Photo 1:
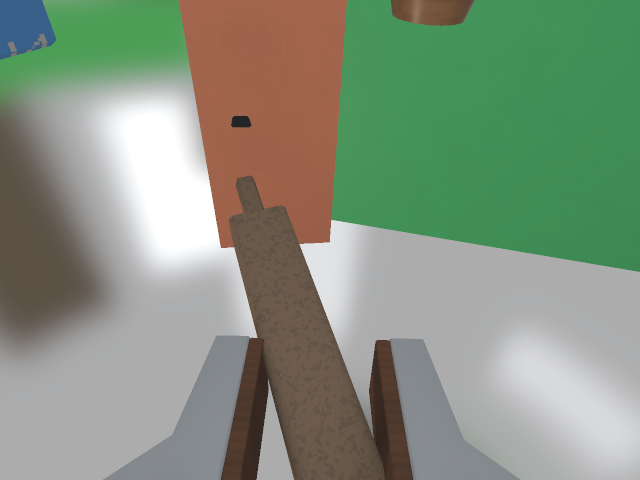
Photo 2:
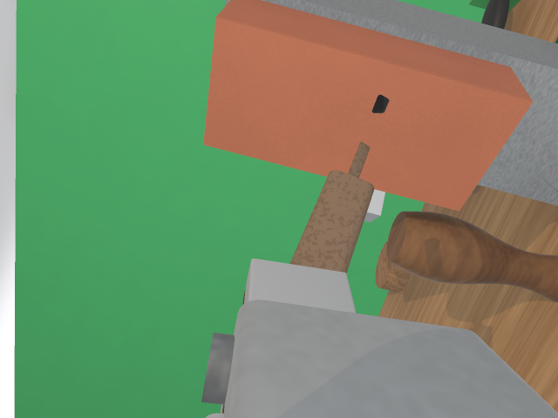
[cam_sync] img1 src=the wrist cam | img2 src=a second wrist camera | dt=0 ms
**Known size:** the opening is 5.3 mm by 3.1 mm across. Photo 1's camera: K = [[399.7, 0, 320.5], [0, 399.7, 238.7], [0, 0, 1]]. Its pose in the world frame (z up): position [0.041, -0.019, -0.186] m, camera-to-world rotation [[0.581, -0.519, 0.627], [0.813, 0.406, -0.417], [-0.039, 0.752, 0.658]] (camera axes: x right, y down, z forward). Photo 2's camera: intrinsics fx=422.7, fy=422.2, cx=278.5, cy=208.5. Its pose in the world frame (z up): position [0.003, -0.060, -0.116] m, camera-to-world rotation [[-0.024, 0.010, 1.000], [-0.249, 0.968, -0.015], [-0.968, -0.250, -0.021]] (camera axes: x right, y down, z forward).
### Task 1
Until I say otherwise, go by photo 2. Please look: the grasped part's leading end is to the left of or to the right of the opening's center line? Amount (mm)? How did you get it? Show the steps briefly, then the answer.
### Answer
Tip at (363, 150), opening at (380, 105)
Gap along the axis ≈ 22.4 mm
Pushed straight in, it lands at (363, 104)
Its miss has a component of 17.7 px to the left
Scale that way ≈ 3.88 px/mm
Offset = 17.7 / 3.88 = 4.6 mm
=> 4.6 mm left
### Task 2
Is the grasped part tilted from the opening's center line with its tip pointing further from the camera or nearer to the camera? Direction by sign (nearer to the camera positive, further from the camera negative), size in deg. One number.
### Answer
8
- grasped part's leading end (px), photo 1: (244, 180)
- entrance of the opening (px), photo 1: (241, 121)
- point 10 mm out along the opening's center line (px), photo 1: (239, 138)
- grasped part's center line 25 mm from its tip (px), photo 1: (271, 263)
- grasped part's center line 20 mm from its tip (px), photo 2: (337, 215)
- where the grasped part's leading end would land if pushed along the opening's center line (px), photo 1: (246, 136)
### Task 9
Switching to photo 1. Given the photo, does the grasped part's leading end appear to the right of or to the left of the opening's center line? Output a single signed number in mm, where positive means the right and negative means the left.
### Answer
1.7
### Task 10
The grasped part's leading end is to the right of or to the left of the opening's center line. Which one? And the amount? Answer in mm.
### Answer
1.7 mm right
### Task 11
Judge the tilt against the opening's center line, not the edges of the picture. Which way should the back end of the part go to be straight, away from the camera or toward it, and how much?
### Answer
Toward the camera, 9 degrees.
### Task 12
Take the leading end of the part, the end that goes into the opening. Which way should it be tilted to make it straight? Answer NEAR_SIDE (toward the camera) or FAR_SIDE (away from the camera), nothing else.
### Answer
FAR_SIDE
